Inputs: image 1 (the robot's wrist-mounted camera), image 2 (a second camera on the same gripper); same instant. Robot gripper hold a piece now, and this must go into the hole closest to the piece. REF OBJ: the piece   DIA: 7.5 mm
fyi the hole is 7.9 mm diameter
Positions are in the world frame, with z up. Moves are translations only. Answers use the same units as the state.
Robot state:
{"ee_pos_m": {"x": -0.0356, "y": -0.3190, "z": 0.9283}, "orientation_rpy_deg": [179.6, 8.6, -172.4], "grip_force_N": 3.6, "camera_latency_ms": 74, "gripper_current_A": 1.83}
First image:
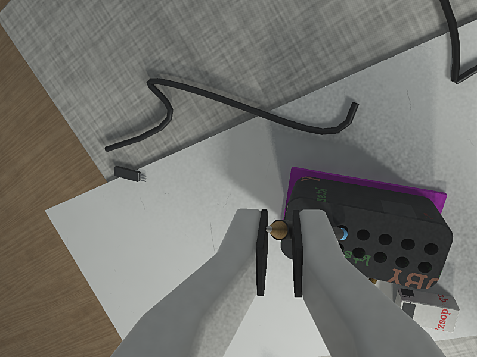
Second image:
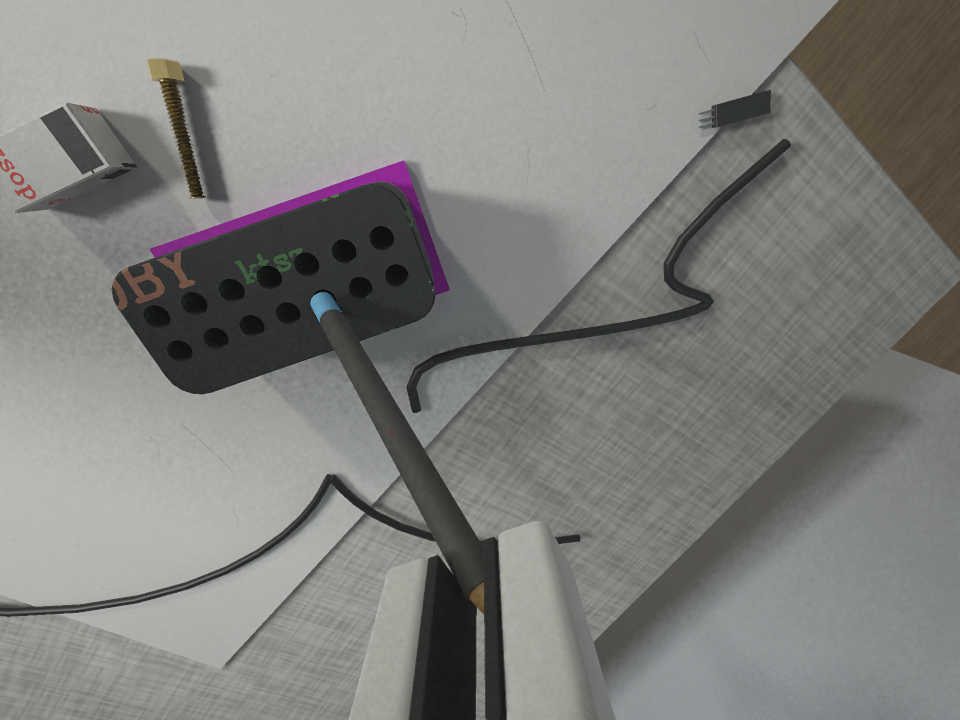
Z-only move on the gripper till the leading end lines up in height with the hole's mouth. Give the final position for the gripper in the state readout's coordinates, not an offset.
{"x": -0.0356, "y": -0.3190, "z": 0.9255}

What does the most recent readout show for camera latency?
74 ms
